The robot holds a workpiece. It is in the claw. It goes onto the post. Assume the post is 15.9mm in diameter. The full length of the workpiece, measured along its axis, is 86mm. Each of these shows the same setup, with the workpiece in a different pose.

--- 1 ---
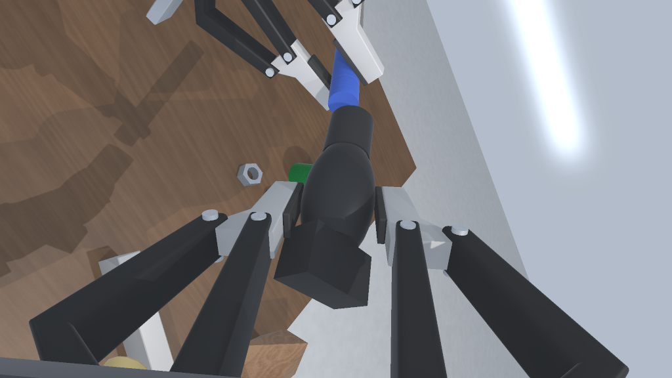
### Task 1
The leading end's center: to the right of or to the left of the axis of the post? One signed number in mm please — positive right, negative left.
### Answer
5.1
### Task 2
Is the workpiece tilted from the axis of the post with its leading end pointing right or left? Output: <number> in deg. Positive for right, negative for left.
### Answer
4.2
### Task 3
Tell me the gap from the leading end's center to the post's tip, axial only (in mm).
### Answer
11.7 mm

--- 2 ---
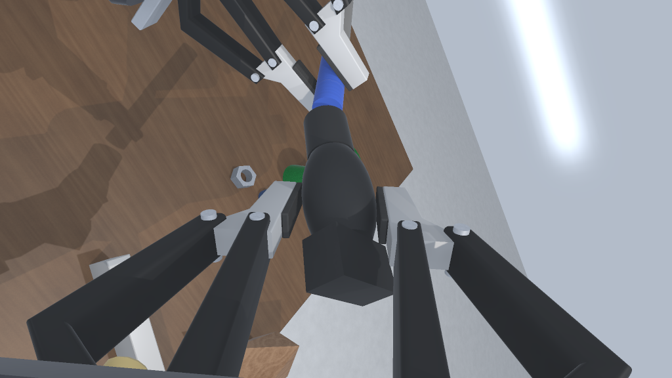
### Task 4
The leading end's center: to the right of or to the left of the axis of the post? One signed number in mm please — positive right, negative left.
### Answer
0.0
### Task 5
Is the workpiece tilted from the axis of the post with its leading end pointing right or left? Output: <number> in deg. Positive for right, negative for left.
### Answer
-11.8
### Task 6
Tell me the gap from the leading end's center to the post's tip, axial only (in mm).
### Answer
10.0 mm
